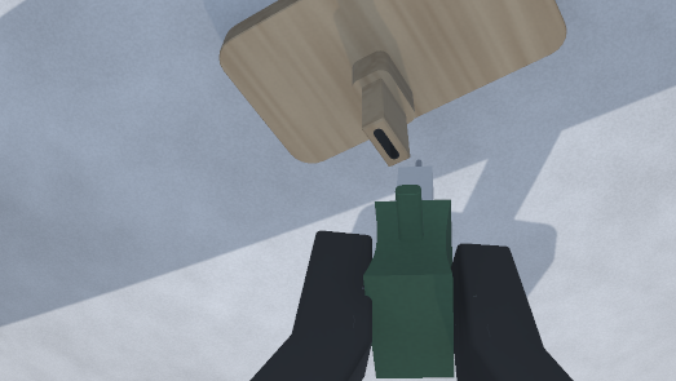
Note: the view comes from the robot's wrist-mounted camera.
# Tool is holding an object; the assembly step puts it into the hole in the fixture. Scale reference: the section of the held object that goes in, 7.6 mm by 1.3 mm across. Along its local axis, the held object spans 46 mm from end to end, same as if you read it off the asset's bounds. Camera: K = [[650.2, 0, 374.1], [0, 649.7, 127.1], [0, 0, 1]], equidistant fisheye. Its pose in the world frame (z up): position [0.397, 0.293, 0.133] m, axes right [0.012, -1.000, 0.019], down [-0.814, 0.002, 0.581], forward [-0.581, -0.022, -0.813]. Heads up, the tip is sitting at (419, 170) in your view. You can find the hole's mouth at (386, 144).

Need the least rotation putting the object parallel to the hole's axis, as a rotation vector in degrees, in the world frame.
[6, -9, 0]
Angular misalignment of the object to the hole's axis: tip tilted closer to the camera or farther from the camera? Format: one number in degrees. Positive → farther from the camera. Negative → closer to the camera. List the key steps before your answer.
If it were straight, the object would be seen about 40° from end-on
It's seen about 31° from end-on
Its tail end leans 40 - 31 = 9° closer to the camera, so its tip points farther from the camera
Answer: 9
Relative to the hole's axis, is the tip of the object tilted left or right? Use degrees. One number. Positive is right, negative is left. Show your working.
Tip at (419, 170)
30 mm back along its center line: (415, 263)
If it were straight, that would be at (432, 283)
The difference has a component of 16.0 px left
At about 6.02 px/mm, that's 16.0 / 6.02 = 2.7 mm
Its tail end leans asin(2.7 / 30) = 5° that way, so its tip points right
Answer: 5
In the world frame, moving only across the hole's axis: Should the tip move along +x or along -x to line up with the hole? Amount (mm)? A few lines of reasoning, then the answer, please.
Move right ≈ -6.2 mm, along [0.11, -0.99, 0.00]
Move farther from the camera ≈ -7.1 mm, along [-0.99, -0.11, 0.00]
x: -6.2 × 0.11 + -7.1 × -0.99 = 6.3 mm
Answer: 6.3 mm +x
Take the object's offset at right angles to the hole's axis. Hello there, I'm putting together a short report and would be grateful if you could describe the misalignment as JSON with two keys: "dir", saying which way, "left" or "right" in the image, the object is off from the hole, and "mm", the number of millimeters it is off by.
{"dir": "right", "mm": 6.2}
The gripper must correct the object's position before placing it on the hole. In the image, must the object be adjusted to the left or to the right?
To the left
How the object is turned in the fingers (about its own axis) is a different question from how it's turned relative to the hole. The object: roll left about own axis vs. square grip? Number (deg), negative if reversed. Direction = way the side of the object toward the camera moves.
12
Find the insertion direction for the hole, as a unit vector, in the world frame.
[0.00, 0.00, -1.00]
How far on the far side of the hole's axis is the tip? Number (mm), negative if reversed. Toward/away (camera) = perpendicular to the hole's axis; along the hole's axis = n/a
7.1
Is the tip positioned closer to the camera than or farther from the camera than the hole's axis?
Farther
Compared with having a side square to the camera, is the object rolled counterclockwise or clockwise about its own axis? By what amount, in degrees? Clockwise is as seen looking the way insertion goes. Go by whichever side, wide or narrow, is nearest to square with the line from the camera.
5 deg counterclockwise
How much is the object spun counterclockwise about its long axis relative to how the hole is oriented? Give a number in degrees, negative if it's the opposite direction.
-24
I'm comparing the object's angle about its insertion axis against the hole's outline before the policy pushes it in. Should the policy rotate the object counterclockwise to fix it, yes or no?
Yes.
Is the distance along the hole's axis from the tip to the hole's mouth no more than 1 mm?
Yes
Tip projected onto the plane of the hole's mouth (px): (419, 169)
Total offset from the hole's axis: 9.4 mm
